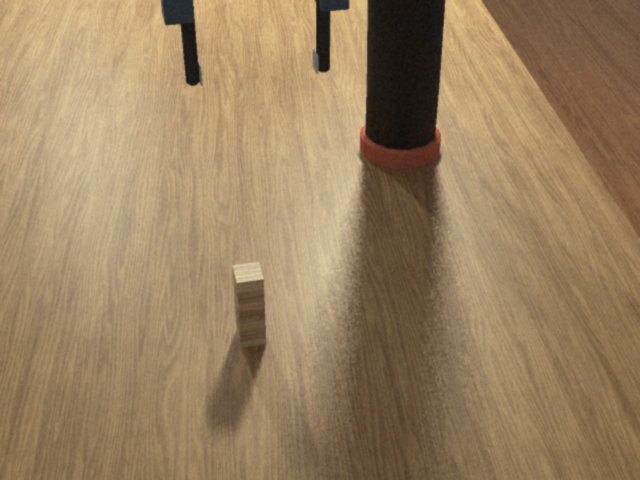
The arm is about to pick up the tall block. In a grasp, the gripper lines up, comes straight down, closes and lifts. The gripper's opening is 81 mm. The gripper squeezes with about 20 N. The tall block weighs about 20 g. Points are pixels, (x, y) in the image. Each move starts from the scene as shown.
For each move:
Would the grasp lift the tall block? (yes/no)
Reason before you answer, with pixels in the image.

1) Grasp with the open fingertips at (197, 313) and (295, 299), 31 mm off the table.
Way in: clear.
The fingers overlap it by 37 mm from their tips.
Width at the pads: 20 mm
Once gripped, the pads press on it head-on.
Weight: about 20 g
Center of mass: (249, 305), 3 mm horizontally from the middle of where it's gripped
The pads can hold that.
Answer: yes

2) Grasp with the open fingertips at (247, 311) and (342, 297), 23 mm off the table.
Way in: a finger hits the tall block at (244, 272).
Answer: no
